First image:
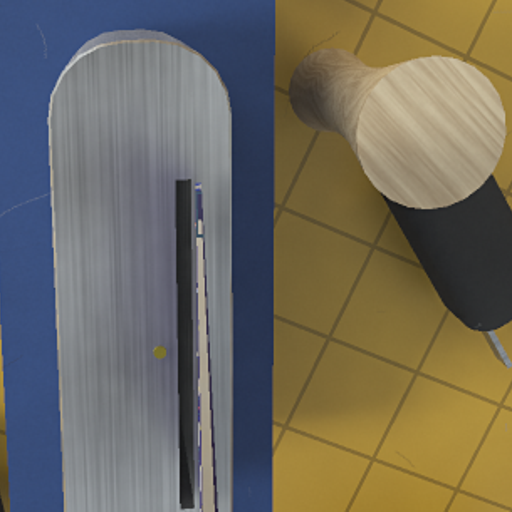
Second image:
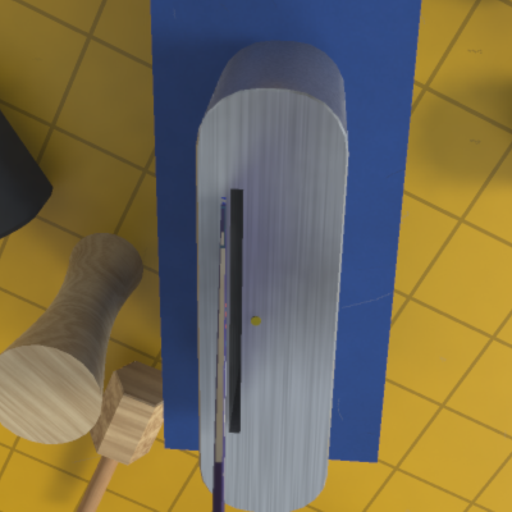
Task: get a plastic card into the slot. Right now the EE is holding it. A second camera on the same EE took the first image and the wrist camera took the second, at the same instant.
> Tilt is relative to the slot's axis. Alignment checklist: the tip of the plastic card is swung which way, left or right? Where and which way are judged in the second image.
left

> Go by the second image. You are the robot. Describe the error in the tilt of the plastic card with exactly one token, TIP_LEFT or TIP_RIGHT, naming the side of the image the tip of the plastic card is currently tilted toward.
TIP_LEFT

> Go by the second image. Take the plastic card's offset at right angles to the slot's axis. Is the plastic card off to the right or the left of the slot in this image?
The left

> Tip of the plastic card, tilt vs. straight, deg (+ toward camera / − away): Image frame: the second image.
-3.4°

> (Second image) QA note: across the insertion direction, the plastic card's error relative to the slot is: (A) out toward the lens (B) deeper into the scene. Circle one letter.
B
